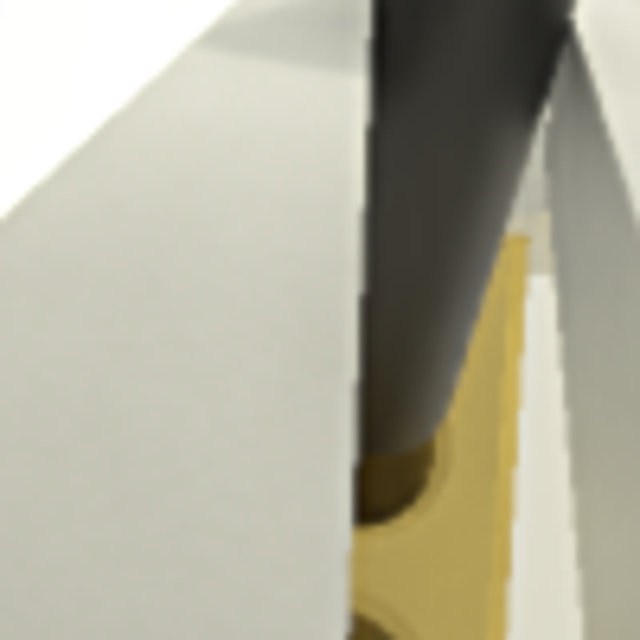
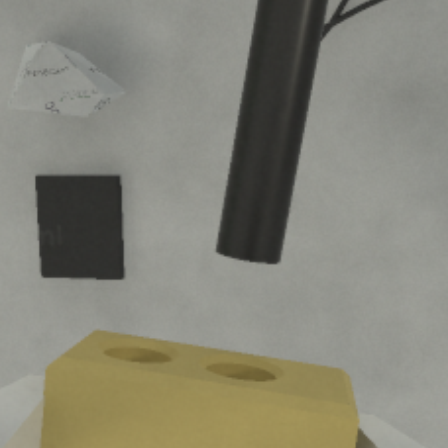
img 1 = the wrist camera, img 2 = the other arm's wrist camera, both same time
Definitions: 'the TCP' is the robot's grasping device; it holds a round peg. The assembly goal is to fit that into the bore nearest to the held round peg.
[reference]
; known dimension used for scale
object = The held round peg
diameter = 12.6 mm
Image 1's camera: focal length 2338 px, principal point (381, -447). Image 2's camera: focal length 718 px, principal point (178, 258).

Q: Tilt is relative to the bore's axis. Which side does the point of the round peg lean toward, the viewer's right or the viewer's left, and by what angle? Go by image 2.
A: The viewer's left, 2°

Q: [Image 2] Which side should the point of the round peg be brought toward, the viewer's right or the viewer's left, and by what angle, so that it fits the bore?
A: The viewer's right, 2°
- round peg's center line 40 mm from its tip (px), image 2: (284, 45)
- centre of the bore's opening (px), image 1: (359, 442)
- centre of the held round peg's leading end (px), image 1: (379, 378)

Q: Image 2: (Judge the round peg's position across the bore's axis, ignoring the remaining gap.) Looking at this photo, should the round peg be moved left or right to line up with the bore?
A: It should be moved right.

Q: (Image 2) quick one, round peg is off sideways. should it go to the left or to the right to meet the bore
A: to the right
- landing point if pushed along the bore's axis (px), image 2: (233, 366)
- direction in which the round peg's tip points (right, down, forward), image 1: [-0.09, 0.65, 0.76]
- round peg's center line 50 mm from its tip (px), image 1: (448, 94)
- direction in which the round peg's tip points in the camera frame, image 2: [-0.16, 0.97, 0.16]
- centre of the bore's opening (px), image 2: (241, 367)
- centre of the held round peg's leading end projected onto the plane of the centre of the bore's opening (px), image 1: (360, 461)
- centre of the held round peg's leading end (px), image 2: (247, 256)
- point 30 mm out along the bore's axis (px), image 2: (261, 216)
